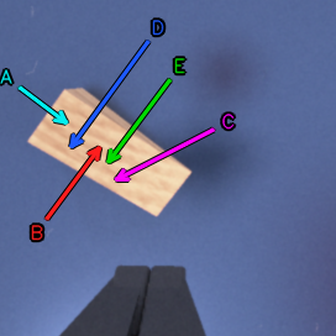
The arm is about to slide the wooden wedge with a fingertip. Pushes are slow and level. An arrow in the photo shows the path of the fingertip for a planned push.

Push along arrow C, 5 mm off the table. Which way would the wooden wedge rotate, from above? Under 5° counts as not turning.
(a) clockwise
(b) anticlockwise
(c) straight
a
